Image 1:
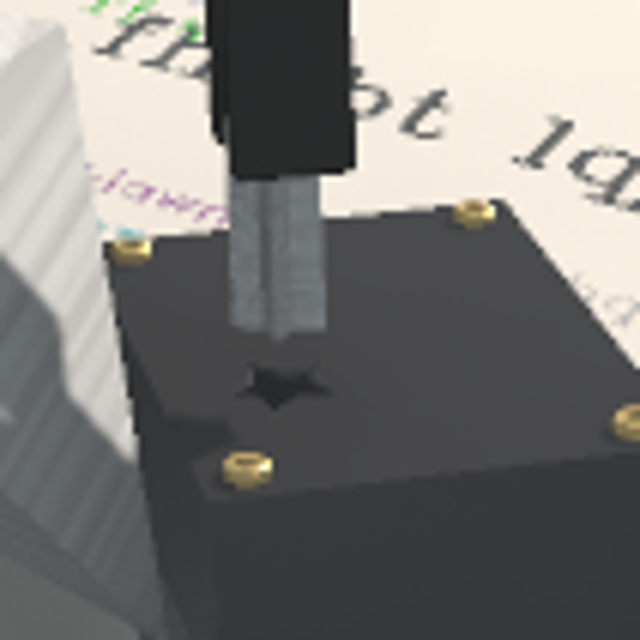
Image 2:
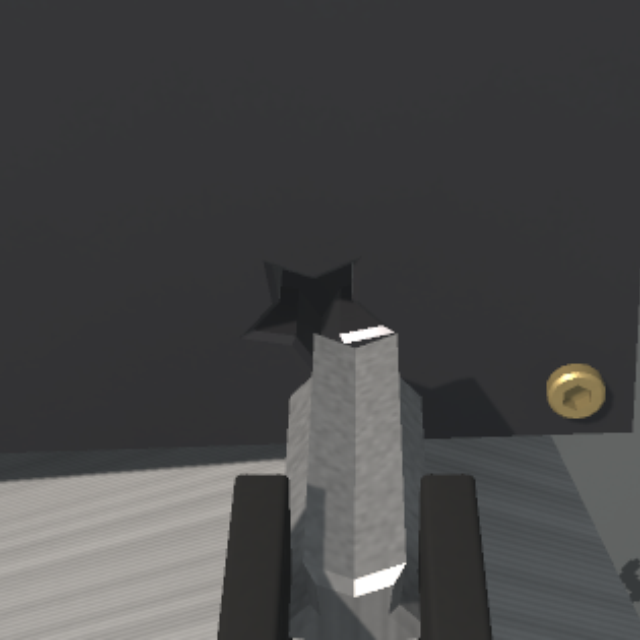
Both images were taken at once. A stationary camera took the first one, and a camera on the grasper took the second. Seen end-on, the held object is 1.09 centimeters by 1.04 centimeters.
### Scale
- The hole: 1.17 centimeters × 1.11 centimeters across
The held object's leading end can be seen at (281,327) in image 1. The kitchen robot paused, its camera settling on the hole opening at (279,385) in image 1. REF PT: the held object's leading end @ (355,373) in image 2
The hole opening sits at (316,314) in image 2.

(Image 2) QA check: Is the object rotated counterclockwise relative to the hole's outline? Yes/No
No

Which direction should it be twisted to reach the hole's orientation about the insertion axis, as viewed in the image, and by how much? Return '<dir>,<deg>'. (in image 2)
counterclockwise,3

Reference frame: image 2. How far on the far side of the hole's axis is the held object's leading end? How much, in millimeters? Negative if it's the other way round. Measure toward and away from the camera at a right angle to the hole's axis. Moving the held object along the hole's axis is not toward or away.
-0.2

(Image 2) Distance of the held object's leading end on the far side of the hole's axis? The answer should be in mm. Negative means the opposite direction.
-0.2

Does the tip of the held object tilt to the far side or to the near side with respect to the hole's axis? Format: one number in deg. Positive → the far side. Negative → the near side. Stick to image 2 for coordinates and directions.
0
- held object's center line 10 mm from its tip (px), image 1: (278,244)
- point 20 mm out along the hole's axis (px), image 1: (271,221)
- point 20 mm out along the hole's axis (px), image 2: (309,469)
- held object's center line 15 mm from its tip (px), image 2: (355,501)
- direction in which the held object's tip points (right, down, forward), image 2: [0.00, -0.43, 0.90]
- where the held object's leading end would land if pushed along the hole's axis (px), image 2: (355,313)
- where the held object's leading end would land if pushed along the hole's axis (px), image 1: (285,397)

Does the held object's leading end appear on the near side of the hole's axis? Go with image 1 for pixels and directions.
yes

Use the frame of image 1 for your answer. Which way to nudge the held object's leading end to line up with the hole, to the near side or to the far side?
far side
